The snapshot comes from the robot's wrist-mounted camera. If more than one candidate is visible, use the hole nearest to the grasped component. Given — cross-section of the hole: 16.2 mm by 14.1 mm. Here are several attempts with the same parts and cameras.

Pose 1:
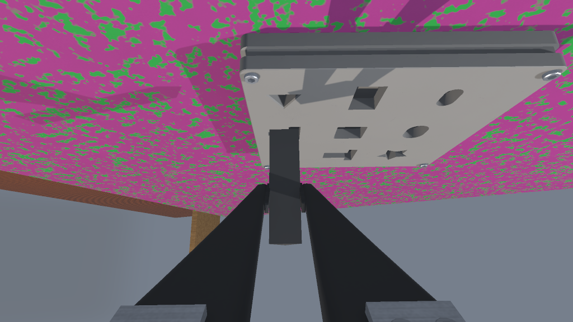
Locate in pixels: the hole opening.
(283, 99)
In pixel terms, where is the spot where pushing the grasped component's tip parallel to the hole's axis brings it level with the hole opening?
(283, 99)
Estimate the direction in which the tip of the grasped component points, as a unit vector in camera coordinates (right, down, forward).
[-0.01, -0.95, 0.31]

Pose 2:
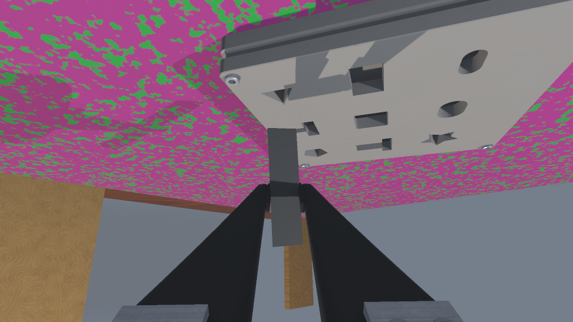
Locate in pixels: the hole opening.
(277, 96)
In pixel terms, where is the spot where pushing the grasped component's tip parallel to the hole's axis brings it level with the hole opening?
(279, 98)
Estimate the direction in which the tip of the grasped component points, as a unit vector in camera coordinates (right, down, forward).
[-0.05, -0.98, 0.17]

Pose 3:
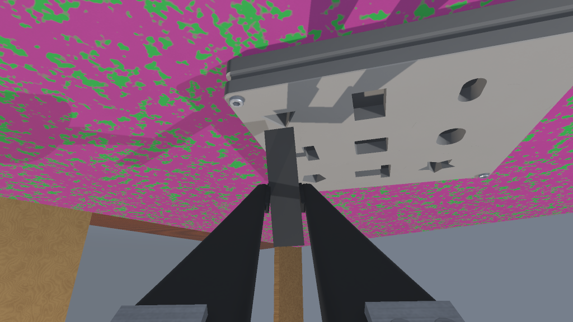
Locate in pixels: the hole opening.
(280, 119)
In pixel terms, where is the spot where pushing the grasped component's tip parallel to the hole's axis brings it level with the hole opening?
(280, 116)
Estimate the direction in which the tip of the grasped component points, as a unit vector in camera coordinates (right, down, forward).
[-0.09, -0.99, 0.11]

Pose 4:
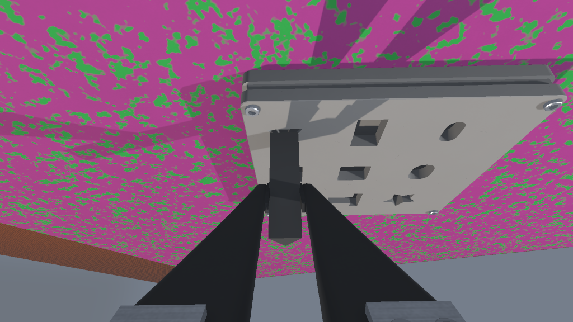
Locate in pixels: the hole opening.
(284, 135)
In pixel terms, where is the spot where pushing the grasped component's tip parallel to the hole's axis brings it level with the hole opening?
(284, 135)
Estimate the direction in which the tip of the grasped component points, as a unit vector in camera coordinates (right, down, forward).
[-0.01, -0.86, 0.50]

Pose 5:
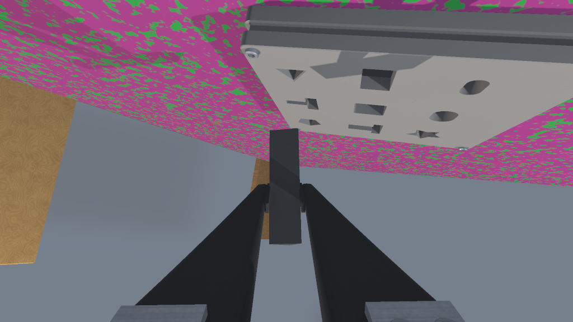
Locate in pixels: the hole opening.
(290, 73)
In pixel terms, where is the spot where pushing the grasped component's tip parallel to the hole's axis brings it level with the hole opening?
(294, 74)
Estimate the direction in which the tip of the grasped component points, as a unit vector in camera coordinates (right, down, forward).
[-0.01, -0.95, 0.31]

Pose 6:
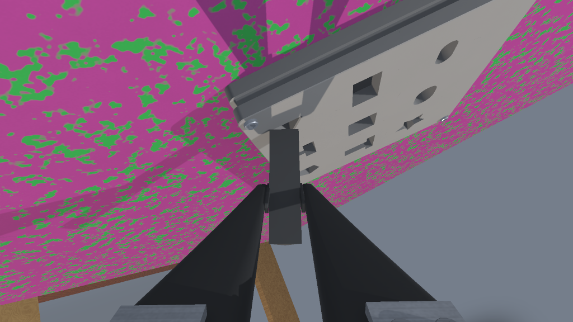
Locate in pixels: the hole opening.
(288, 127)
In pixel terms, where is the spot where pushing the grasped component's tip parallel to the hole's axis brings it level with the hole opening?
(282, 128)
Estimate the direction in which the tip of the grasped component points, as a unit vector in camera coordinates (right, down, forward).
[-0.01, -0.95, 0.31]

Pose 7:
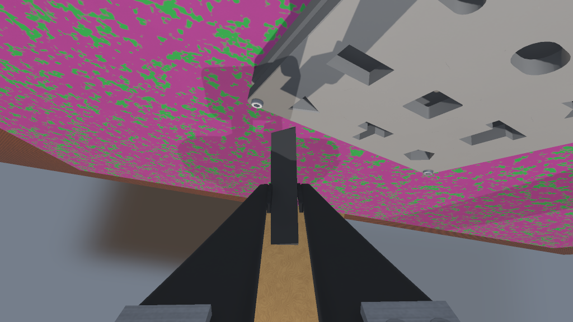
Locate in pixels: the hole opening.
(304, 106)
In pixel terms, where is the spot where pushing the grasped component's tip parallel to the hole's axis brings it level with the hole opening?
(292, 101)
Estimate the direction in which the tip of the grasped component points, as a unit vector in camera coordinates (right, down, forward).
[-0.01, -0.95, 0.31]

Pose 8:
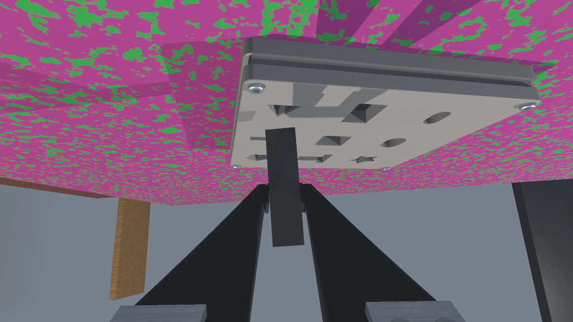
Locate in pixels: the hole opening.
(280, 109)
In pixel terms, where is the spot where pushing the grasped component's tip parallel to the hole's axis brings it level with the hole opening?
(280, 112)
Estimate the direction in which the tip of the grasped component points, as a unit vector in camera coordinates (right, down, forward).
[-0.07, -0.99, 0.15]
